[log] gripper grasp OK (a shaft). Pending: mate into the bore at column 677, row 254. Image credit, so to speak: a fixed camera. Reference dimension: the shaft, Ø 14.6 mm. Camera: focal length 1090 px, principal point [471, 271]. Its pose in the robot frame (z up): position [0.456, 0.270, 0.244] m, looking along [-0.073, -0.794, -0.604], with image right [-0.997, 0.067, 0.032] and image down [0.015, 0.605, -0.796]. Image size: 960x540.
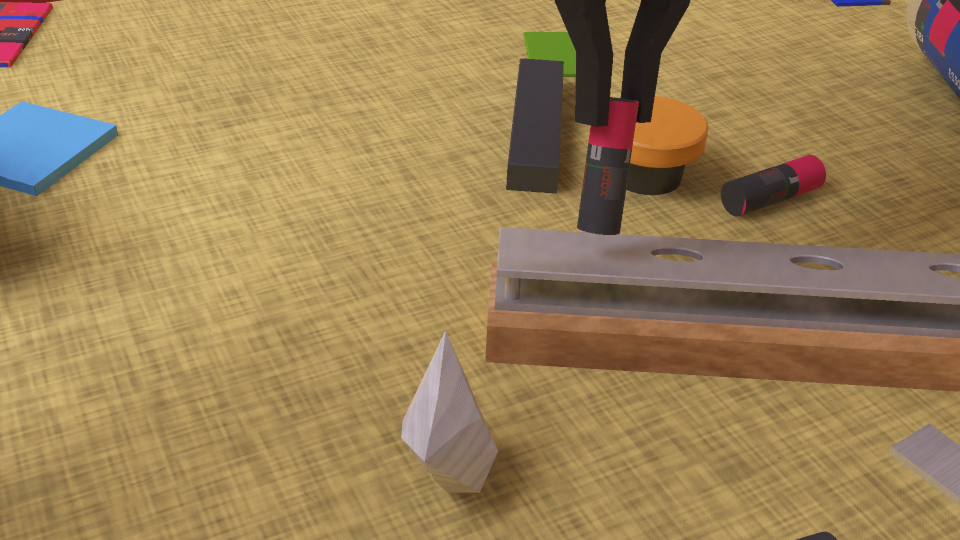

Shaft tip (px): [598, 229]
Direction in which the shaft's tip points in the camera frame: [-0.11, 0.96, 0.24]
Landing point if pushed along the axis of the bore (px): [596, 257]

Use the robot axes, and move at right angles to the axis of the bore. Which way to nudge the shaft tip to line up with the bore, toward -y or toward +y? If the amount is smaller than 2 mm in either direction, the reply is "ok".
-y

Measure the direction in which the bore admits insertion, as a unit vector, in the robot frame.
[0.04, 0.34, -0.94]

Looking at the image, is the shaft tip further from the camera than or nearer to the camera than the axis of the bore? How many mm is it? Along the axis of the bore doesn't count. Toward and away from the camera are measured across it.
14.7 mm nearer

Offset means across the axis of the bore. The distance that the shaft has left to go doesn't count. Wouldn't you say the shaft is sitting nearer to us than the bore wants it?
Yes

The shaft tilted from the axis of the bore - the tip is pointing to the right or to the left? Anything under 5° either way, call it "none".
none

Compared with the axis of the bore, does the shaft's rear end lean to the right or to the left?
Right

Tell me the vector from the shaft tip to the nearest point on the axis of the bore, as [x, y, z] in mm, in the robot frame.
[-30.0, -6.7, -3.8]

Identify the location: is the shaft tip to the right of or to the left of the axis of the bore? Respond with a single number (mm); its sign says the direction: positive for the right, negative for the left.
-27.3

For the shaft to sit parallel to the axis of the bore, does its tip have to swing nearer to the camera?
No

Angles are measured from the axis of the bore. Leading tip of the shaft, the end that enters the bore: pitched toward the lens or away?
Toward the lens

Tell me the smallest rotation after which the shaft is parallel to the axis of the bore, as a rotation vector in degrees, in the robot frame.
[-2, 3, 1]
